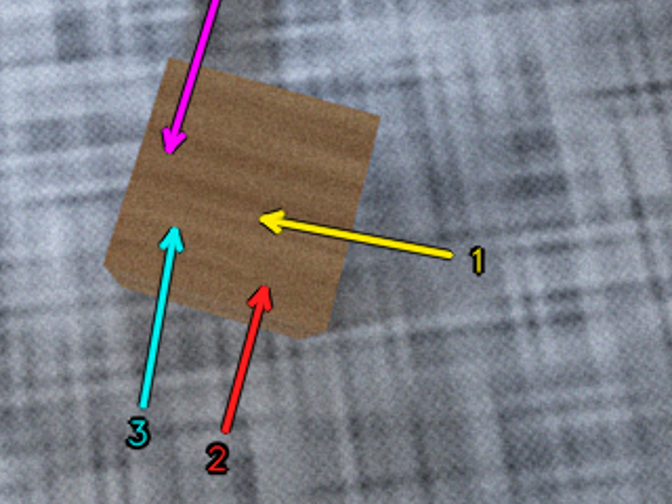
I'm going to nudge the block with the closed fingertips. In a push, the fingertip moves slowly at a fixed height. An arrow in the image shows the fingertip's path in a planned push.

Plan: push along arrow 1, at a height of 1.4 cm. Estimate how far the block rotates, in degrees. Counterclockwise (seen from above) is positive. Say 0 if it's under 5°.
0
